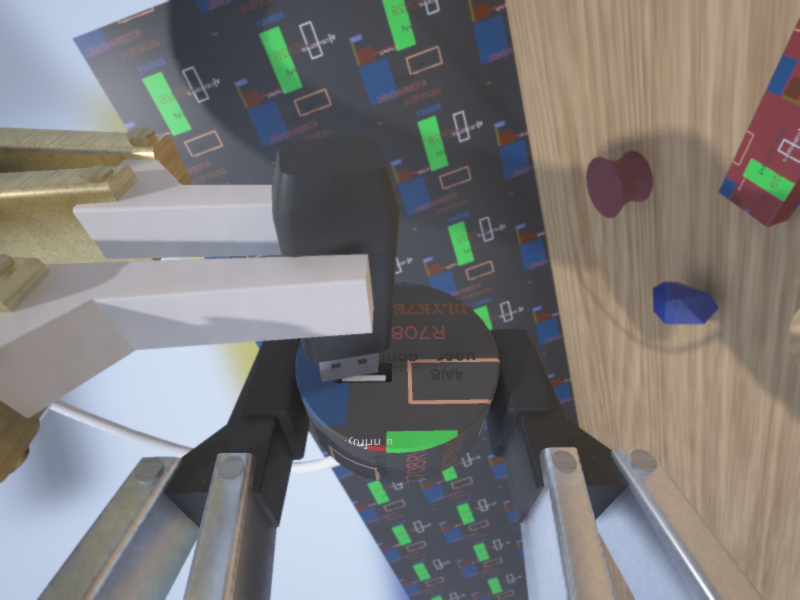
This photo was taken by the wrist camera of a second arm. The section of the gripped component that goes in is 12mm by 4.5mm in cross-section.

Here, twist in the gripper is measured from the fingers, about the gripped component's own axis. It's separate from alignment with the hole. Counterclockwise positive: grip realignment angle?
-13°

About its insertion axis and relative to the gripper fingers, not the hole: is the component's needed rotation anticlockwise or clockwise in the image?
clockwise

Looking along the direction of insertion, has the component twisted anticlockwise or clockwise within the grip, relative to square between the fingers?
anticlockwise

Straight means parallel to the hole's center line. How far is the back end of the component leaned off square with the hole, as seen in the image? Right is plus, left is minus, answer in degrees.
3°

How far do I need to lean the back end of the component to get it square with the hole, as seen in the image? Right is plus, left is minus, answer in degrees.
-3°

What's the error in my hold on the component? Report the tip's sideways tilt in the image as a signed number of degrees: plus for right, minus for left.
-3°

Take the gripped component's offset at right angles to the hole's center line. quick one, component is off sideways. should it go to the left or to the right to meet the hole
to the right

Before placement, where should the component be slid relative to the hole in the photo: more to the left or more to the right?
It should be slid more to the right.

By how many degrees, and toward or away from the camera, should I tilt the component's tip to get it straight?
4 degrees, toward the camera.

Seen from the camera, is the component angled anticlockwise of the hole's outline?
Yes
